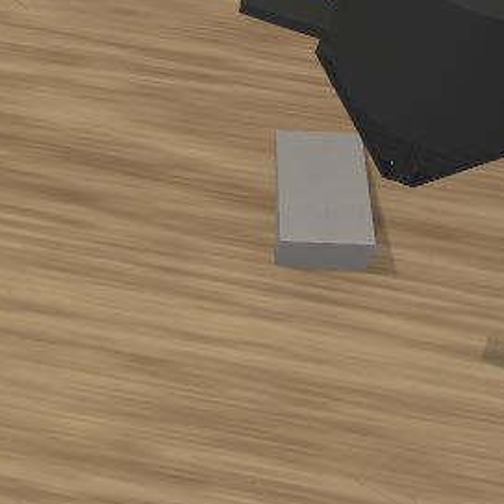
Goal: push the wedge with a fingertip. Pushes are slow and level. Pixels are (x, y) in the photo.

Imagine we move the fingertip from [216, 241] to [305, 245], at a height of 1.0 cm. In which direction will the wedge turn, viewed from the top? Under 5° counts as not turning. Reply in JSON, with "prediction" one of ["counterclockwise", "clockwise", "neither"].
{"prediction": "counterclockwise"}

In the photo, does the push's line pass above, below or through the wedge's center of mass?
Below it

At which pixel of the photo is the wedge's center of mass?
[321, 208]

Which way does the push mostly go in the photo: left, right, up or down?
right
